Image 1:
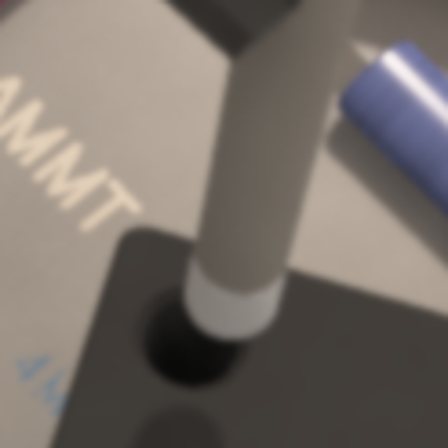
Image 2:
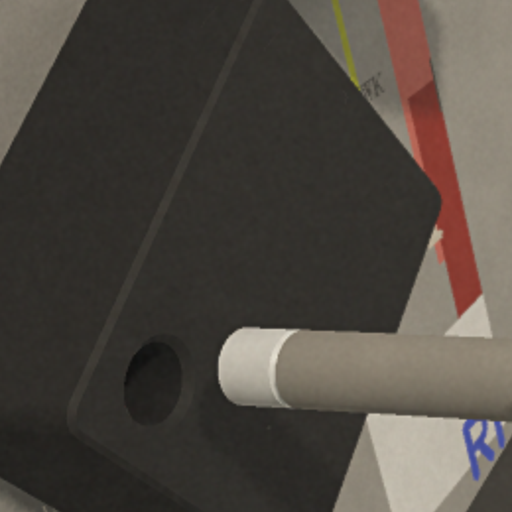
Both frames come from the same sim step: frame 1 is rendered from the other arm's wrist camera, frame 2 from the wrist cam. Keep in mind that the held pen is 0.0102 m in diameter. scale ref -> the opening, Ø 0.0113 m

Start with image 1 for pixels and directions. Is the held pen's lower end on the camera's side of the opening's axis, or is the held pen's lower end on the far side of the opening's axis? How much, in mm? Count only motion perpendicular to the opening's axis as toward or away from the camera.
0.2 mm to the camera's side

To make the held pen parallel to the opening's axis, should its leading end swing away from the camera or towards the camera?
Away

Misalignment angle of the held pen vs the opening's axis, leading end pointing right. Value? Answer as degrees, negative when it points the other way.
-0.9
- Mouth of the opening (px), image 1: (191, 338)
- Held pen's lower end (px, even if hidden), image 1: (230, 301)
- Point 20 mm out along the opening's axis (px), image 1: (205, 255)
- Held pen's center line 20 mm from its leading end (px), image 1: (253, 199)
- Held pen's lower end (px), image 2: (239, 366)
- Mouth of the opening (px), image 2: (160, 384)
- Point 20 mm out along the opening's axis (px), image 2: (287, 397)
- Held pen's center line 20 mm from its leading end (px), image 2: (365, 372)
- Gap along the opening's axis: 11.1 mm
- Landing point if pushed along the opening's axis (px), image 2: (170, 359)
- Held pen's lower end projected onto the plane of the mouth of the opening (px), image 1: (221, 346)
